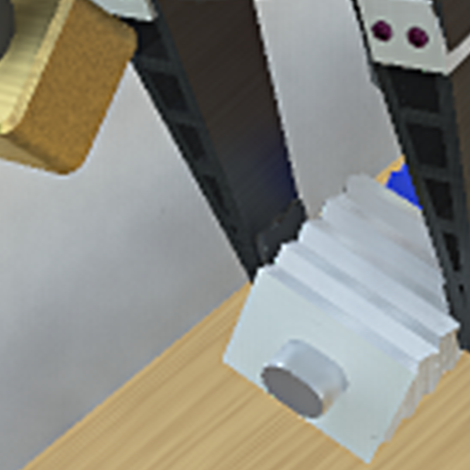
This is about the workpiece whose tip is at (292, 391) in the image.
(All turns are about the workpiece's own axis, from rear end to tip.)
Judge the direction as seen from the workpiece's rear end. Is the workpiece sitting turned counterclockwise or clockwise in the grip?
Counterclockwise

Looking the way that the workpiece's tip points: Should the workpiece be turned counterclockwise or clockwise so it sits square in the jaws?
Clockwise

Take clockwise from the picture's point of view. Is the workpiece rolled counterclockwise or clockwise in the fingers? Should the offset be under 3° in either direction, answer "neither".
Clockwise
